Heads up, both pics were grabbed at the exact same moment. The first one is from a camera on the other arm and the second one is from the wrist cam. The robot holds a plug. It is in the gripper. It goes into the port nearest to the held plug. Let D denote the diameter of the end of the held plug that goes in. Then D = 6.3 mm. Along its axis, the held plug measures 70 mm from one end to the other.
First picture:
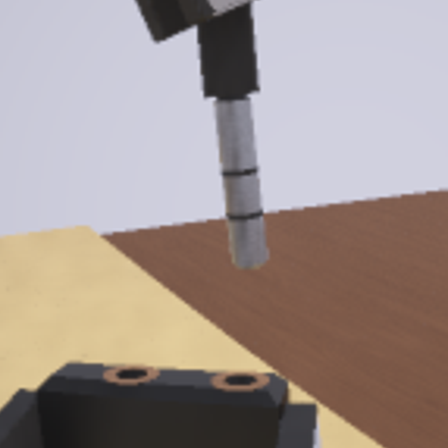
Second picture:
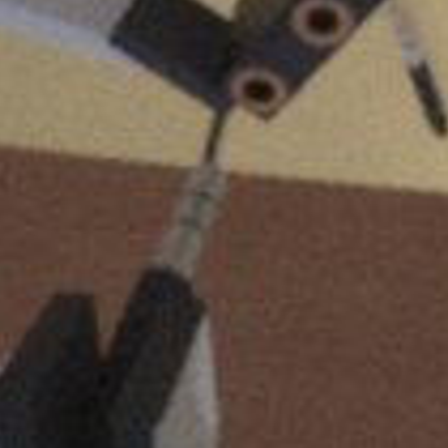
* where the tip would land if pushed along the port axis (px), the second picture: [230, 90]
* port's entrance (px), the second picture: [258, 91]
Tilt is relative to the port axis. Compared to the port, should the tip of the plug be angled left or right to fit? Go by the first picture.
Left.
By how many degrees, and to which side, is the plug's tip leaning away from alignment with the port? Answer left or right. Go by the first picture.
6 degrees, right
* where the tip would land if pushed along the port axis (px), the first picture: [254, 389]
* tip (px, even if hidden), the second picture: [210, 173]
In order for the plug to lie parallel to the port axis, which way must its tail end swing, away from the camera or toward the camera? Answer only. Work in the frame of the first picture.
away
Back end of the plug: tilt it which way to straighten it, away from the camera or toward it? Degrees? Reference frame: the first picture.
Away from the camera, 7°
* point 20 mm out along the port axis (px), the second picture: [243, 162]
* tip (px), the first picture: [250, 265]
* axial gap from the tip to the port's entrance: 23.0 mm
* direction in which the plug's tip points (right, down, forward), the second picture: [0.08, -0.51, 0.86]
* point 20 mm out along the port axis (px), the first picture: [237, 277]
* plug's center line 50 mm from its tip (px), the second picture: [128, 384]
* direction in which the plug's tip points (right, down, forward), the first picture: [0.08, 0.97, 0.24]
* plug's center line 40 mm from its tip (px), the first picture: [225, 35]
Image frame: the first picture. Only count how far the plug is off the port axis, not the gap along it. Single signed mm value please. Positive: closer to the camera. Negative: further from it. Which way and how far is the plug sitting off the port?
5.1
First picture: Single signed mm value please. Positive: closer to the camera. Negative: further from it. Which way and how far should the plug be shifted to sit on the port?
-5.1
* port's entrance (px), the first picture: [240, 380]
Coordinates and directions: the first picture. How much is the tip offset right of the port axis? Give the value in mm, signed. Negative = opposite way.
+2.5
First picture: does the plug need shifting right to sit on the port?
no
